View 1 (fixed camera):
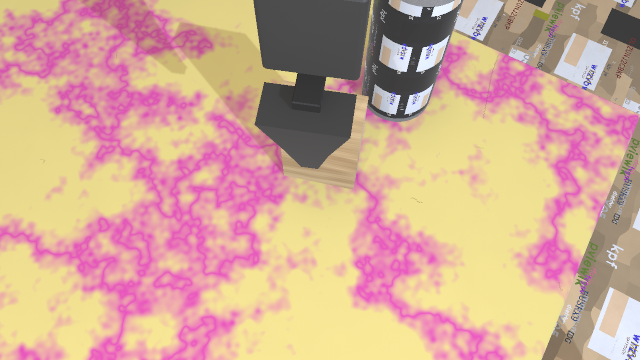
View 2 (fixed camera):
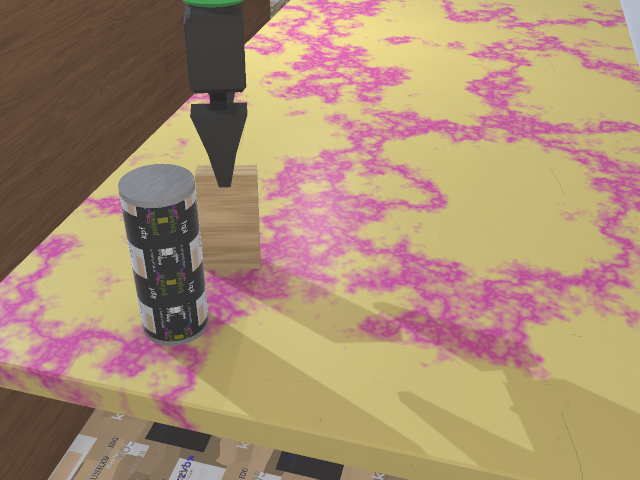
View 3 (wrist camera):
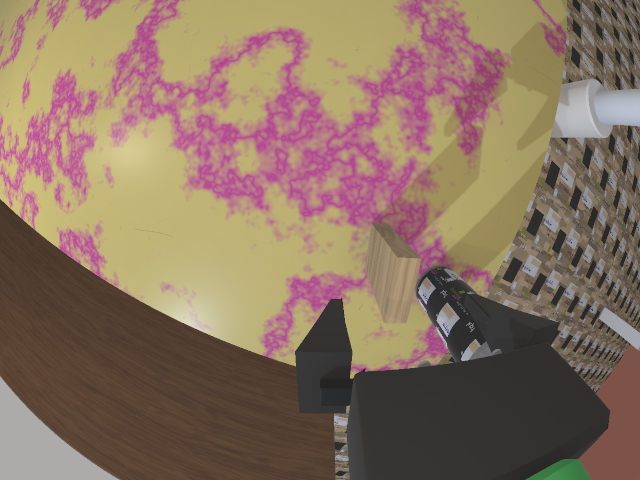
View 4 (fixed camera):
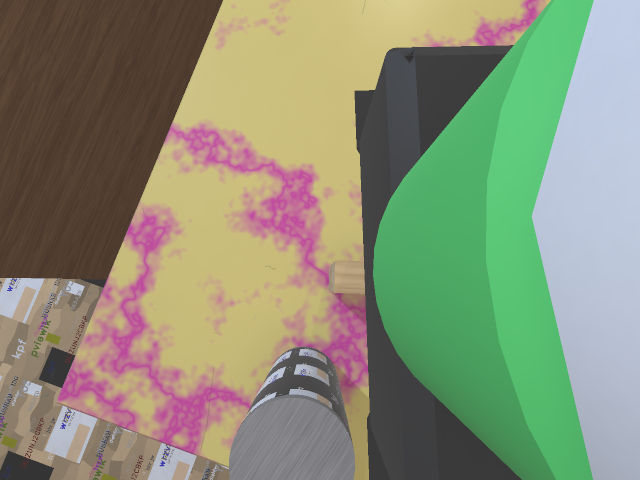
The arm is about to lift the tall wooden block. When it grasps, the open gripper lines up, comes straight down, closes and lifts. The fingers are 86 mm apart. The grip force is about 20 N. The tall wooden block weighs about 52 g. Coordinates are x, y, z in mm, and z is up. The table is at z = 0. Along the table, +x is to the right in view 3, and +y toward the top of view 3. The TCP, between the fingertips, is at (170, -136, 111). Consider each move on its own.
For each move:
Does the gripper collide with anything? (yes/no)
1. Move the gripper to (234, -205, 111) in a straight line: yes
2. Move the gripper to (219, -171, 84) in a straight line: yes
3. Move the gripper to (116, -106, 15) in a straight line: yes
